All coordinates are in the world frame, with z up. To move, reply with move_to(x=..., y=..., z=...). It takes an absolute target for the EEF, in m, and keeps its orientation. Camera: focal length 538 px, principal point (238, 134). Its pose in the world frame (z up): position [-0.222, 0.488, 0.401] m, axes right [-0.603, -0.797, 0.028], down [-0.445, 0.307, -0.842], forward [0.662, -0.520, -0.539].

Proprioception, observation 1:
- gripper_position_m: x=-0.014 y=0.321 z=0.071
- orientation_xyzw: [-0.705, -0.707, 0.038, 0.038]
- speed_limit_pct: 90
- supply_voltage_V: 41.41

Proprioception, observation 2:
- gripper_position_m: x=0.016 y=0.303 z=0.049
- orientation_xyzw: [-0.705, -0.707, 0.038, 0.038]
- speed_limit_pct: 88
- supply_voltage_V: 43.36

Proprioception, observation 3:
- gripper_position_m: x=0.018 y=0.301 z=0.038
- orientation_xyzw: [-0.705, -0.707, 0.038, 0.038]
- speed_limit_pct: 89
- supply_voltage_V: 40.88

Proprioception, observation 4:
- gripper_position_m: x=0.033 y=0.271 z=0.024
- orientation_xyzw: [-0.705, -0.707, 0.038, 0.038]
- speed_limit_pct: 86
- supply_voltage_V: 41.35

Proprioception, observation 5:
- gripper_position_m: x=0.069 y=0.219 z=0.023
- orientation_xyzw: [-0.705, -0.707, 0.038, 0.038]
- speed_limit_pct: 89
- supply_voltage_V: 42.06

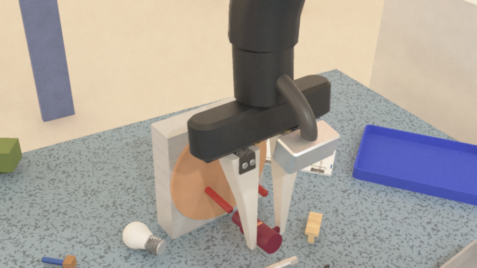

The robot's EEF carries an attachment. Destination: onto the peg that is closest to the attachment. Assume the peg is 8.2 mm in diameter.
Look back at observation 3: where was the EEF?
x=0.018 y=0.301 z=0.038
